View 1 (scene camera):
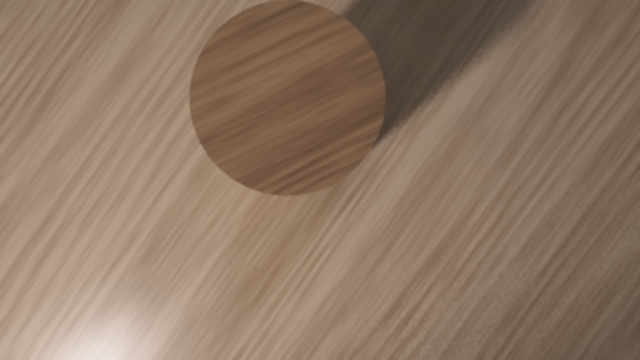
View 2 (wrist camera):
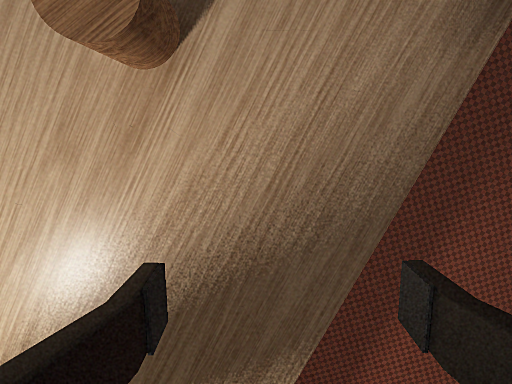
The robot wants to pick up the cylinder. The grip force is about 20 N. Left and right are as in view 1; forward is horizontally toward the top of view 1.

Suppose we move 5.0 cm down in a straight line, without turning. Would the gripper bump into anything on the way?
No.
